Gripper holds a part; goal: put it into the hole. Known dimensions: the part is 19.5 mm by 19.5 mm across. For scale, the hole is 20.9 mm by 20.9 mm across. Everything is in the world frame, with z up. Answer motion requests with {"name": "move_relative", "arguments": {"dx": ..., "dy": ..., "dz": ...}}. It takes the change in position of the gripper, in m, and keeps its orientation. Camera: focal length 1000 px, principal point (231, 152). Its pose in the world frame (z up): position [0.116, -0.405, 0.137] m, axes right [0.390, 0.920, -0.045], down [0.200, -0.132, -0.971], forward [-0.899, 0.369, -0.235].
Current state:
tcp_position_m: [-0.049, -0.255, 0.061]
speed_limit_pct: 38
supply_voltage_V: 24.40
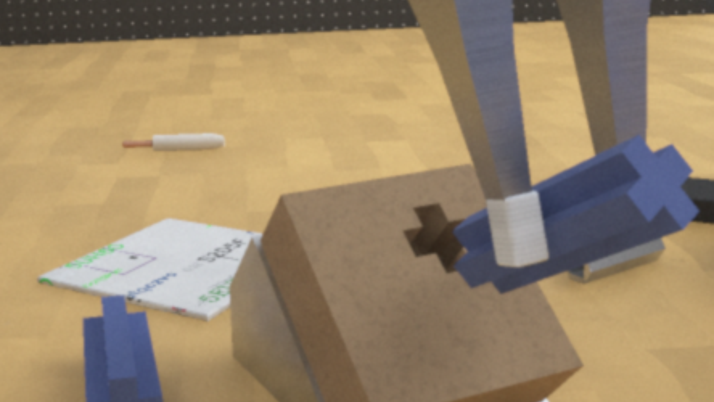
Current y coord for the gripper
-0.255 m
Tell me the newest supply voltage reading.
24.40 V
